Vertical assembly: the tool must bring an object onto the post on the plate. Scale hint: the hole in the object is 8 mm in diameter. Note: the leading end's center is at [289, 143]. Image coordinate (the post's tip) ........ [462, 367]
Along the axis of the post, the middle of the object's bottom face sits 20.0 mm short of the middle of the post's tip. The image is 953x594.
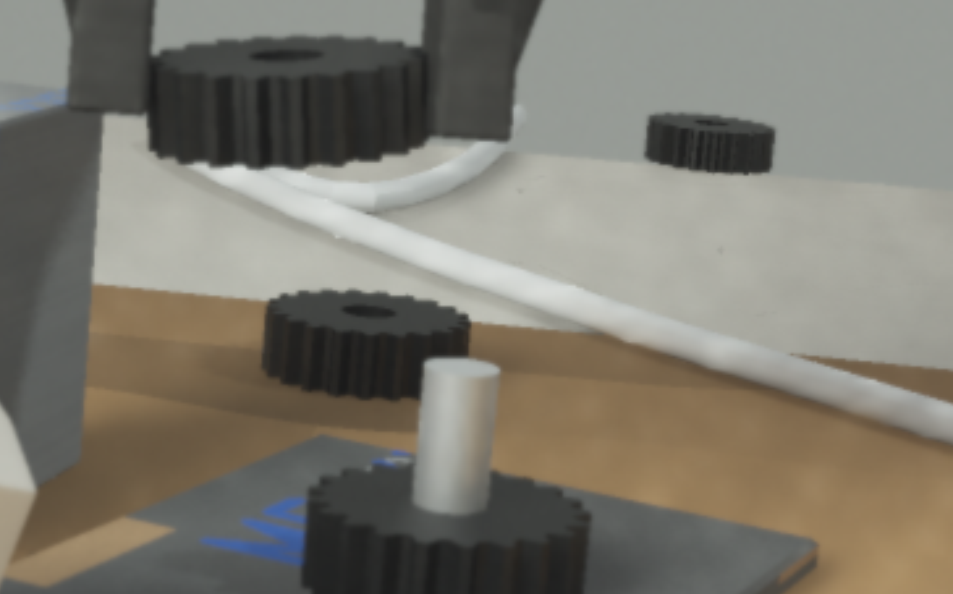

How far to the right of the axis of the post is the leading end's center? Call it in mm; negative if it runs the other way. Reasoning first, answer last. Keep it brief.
Leading end at [289, 143], post at [462, 367]
Gap along the axis ≈ 20.0 mm
Pushed straight on, it lands at [274, 326]
Its miss has a component of 190.4 px left
Scale that way ≈ 9.46 px/mm
Offset = 190.4 / 9.46 = 20.1 mm
Final answer: -20.1
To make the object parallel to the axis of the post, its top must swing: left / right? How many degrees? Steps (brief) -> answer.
Leading end at [289, 143]
10 mm back along its center line: [286, 50]
If it were straight, that would be at [296, 50]
The difference has a component of 10.3 px left
At about 9.47 px/mm, that's 10.3 / 9.47 = 1.1 mm
Its top leans asin(1.1 / 10) = 6° that way, so its leading end points right
Final answer: 6 degrees right
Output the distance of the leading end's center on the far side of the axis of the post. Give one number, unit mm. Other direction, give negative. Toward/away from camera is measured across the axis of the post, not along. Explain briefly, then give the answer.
Leading end at [289, 143], post at [462, 367]
Gap along the axis ≈ 20.0 mm
Pushed straight on, it lands at [274, 326]
Its miss has a component of 25.3 px to the far side
Scale that way ≈ 2.16 px/mm
Offset = 25.3 / 2.16 = 11.7 mm
Final answer: +11.7
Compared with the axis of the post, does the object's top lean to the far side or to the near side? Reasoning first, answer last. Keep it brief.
Leading end at [289, 143]
10 mm back along its center line: [286, 50]
If it were straight, that would be at [296, 50]
The difference has a component of 0.4 px to the near side
At about 1.2 px/mm, that's 0.4 / 1.2 = 0.3 mm
Its top leans asin(0.3 / 10) = 2° that way, so its leading end points to the far side
Final answer: near side
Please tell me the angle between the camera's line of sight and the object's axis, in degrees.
79
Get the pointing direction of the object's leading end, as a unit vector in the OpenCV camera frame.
[0.02, 0.98, 0.20]
